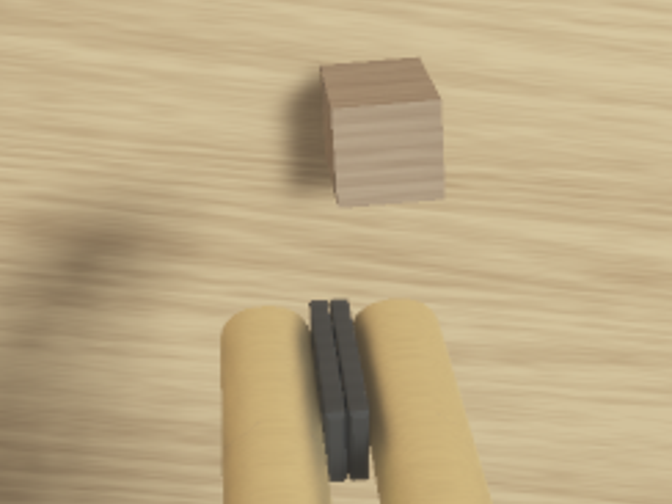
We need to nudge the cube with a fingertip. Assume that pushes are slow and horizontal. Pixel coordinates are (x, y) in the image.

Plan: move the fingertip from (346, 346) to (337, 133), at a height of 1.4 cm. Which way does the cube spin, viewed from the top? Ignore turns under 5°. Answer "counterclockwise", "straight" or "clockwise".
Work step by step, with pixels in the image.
In the image, it goes mostly up.
The center of mass is at (380, 129). Projected to the push's height, it's at (382, 137).
The push's line passes left of the center of mass.
Pushing up, left of the center of mass, turns it clockwise.
Answer: clockwise
